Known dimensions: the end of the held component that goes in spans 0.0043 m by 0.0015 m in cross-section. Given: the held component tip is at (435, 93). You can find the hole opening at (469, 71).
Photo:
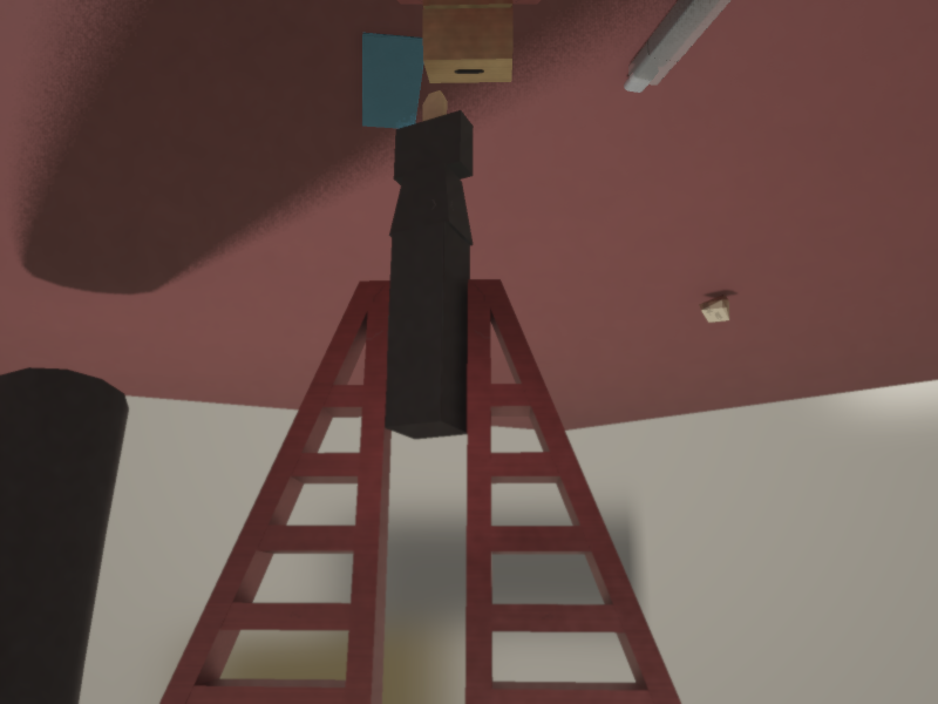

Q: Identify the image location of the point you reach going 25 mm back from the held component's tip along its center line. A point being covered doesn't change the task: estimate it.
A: (432, 225)
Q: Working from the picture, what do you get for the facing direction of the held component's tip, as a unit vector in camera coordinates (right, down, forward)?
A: [0.00, -0.95, 0.32]
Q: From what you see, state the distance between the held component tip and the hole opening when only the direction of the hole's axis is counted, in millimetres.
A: 3
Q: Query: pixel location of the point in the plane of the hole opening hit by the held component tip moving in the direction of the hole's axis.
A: (435, 77)
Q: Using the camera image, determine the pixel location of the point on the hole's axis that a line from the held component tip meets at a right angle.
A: (469, 87)
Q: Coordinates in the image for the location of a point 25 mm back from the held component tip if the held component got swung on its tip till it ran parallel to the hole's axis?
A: (435, 242)
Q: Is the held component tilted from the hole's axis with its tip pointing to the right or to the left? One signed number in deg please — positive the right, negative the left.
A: 0.9
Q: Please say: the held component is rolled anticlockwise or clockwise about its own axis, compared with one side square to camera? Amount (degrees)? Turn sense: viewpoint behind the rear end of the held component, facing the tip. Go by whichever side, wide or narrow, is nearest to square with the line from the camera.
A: 29.0° anticlockwise
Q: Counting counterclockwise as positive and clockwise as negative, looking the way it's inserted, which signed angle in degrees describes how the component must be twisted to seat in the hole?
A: -23.3°
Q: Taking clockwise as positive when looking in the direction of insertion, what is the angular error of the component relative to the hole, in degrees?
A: -23.3°
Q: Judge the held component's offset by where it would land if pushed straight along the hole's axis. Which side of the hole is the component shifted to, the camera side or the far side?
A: The far side, 3 mm.
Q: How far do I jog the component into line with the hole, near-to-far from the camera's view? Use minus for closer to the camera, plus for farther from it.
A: -3 mm
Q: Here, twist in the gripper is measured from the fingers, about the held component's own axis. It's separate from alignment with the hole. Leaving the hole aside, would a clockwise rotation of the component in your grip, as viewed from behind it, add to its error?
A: No
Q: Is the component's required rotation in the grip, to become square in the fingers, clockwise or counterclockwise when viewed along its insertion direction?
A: Clockwise
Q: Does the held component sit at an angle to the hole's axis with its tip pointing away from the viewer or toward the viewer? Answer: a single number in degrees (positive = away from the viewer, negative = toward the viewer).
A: 21.5
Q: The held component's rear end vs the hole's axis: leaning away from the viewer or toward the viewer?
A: Toward
